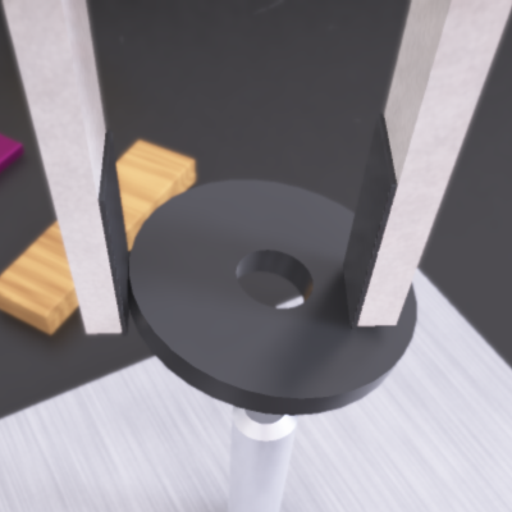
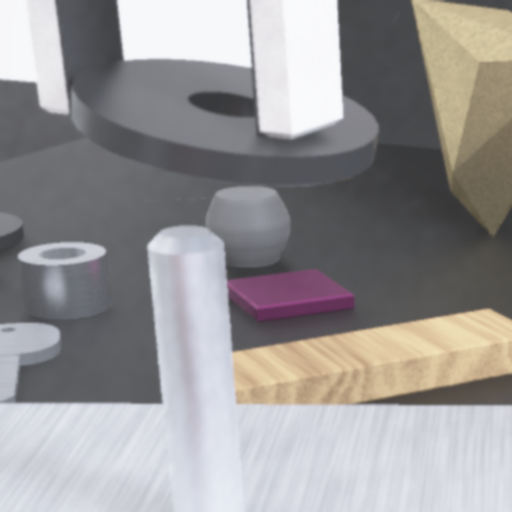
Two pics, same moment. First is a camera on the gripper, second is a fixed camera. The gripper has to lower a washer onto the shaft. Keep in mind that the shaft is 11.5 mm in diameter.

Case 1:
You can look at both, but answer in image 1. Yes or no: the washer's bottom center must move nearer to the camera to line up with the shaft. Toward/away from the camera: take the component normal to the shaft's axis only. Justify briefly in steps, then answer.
Image 1: bottom at [266, 299], shaft at [265, 406]
Image 2: bottom at [226, 133], shaft at [184, 231]
Let g be the gap along the axis, d the offset away from image 1's camera, and s the offset to the right in image 1
s ≈ -1.8 mm
In image 1 it looks 17.5 mm out along the axis: 0.58 g + 0.81 d + 0.01 s = 17.5
In image 2 it looks 14.8 mm out along the axis: 0.97 g + 0.17 d - 0.17 s = 14.8
Solving: g = 12.8 mm, d = 12.5 mm
=> yes

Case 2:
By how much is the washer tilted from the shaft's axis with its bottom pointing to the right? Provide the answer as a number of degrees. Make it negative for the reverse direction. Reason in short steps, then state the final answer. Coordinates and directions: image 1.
Bottom at [266, 299]
10 mm back along its center line: [284, 251]
If it were straight, that would be at [271, 251]
The difference has a component of 13.2 px to the right
At about 6.66 px/mm, that's 13.2 / 6.66 = 2.0 mm
Its top leans asin(2.0 / 10) = 12° that way, so its bottom points to the left
=> -12

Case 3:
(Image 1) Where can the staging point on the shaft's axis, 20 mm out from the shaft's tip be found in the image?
[275, 327]

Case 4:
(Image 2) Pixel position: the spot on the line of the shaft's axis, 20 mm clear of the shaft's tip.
[172, 98]

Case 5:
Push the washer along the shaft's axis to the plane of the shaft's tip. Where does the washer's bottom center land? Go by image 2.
[232, 214]

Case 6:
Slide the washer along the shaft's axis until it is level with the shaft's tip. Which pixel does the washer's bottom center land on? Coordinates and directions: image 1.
[261, 350]

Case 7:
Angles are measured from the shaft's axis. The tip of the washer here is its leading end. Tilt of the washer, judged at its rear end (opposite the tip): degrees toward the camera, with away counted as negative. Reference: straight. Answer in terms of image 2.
7°

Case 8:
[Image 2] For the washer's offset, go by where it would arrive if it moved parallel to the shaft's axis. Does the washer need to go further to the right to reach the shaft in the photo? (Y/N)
N

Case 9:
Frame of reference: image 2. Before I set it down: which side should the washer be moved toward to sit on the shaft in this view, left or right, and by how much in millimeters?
Left, 7.5 millimeters
